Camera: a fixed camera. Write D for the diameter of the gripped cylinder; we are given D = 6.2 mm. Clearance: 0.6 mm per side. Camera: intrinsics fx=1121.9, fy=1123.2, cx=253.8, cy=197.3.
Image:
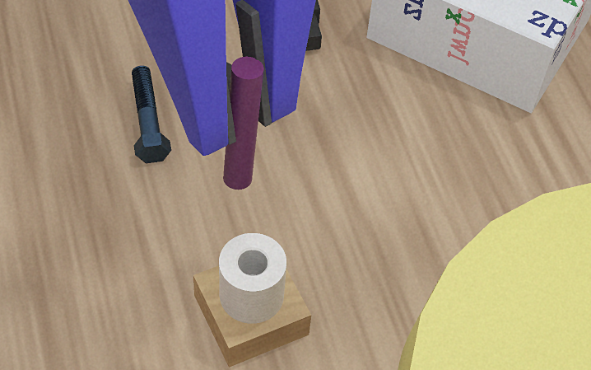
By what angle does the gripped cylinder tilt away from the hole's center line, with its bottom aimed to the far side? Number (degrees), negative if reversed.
-5.1
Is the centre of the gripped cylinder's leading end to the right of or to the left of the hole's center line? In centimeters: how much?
0.39 cm left
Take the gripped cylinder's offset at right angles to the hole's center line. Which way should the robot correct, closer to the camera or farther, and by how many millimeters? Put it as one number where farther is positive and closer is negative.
+6.2 mm
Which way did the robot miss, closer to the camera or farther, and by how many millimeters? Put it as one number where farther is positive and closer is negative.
-6.2 mm
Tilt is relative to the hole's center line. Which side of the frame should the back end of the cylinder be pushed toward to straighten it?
Left
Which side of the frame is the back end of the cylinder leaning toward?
Right
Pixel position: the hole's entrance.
(252, 261)
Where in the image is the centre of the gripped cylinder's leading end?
(237, 178)
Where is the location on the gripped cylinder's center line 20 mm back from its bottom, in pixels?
(243, 114)
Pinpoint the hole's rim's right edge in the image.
(267, 261)
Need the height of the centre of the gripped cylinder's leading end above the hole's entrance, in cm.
4.50
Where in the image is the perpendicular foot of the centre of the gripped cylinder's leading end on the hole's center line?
(256, 155)
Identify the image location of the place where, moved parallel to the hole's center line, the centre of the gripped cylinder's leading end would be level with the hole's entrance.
(236, 282)
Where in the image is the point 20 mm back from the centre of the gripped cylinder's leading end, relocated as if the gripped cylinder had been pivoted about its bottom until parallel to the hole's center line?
(238, 121)
